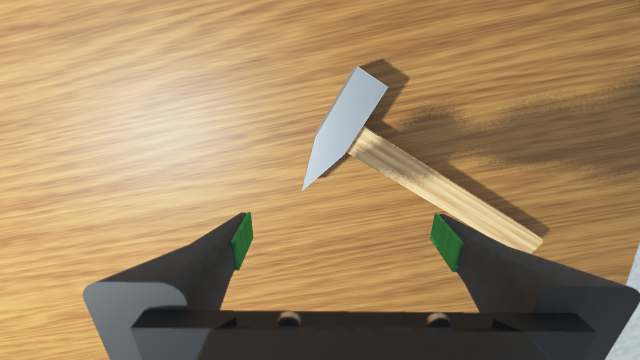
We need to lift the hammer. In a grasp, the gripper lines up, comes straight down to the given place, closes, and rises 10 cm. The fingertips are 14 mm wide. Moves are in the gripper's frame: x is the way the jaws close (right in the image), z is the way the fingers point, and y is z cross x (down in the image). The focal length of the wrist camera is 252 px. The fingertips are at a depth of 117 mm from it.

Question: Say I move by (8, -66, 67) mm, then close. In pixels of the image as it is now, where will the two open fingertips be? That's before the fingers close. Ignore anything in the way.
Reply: (282, 75) and (417, 76)

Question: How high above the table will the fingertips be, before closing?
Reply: 16 mm

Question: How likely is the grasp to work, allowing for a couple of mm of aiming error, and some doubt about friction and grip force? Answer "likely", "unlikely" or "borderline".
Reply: borderline
